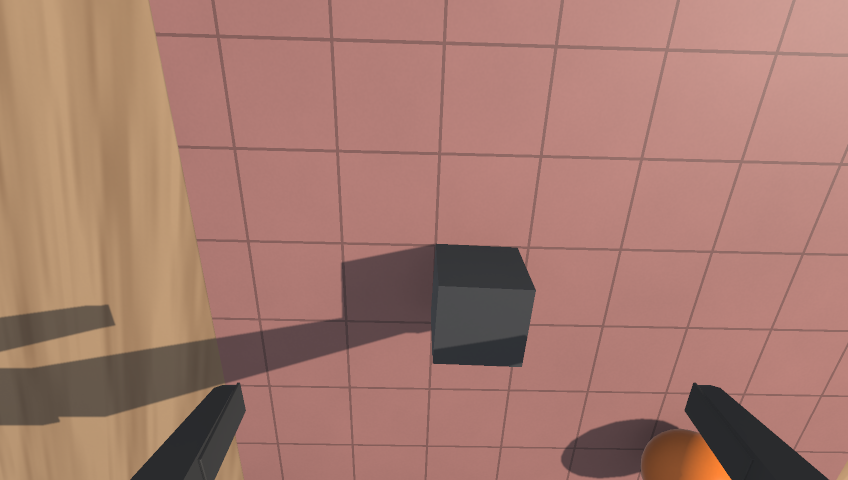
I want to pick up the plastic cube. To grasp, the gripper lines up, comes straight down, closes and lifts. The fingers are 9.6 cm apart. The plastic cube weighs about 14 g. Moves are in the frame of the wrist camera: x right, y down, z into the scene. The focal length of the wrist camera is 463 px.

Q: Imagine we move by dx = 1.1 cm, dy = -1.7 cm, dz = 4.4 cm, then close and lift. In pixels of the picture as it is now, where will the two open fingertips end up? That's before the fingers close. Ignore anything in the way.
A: (333, 294) and (642, 294)

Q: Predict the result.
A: It's held firmly, and lifts cleanly.

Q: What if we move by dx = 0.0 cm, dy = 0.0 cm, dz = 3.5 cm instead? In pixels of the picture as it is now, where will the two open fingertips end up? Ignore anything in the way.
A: (290, 356) and (620, 356)

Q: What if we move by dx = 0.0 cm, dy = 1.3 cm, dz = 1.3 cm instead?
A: (264, 432) and (657, 432)

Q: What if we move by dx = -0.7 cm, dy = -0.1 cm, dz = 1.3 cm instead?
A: (236, 375) and (629, 375)

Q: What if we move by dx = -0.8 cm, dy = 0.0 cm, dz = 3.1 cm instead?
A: (258, 359) and (599, 359)

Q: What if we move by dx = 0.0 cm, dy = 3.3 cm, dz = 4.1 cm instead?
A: (296, 460) and (611, 459)
